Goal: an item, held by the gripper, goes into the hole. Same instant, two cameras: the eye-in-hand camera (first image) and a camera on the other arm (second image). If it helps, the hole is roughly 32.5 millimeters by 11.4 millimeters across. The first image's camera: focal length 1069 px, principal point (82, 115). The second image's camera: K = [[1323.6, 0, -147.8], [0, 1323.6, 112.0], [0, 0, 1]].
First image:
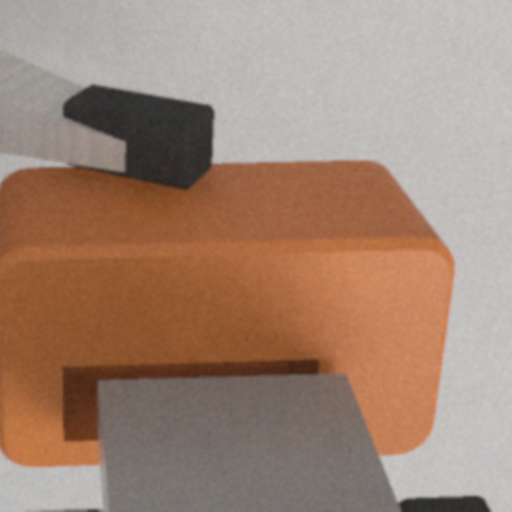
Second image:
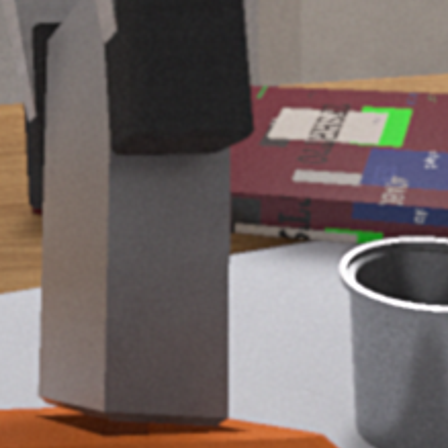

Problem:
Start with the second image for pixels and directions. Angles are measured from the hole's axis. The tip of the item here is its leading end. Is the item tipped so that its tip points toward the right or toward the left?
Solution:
Its tip points toward the left.

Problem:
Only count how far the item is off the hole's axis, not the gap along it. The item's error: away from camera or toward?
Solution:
Away from the camera.

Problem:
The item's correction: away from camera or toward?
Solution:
Toward the camera.
